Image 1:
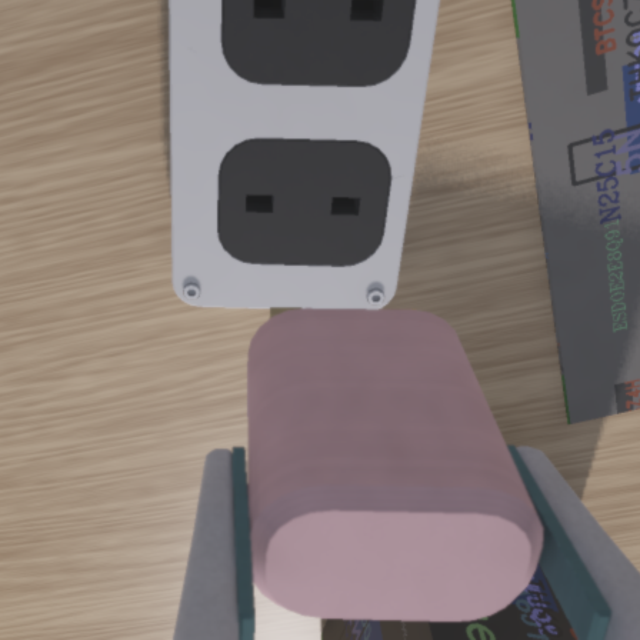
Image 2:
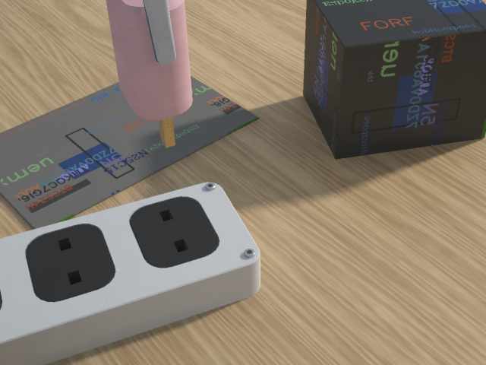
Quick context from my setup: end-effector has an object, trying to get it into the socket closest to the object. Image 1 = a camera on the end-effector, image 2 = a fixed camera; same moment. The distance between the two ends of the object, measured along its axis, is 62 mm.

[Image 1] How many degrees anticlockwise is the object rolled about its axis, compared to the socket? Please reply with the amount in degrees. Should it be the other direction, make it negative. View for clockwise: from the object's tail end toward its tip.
1

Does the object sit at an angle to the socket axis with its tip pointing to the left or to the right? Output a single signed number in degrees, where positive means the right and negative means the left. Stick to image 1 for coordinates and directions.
0

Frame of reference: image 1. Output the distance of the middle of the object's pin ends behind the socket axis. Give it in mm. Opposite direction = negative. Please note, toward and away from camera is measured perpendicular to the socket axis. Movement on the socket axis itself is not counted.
1
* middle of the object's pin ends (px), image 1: (341, 315)
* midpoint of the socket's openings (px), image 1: (302, 205)
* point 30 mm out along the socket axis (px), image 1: (311, 257)
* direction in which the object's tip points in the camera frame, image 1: [0.03, -0.49, 0.87]
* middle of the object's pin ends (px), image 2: (159, 129)
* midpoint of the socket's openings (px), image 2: (173, 230)
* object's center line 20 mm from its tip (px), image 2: (154, 87)
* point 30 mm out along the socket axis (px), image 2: (167, 179)
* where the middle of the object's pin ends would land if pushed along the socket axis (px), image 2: (171, 224)
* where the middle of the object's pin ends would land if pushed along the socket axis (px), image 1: (318, 206)
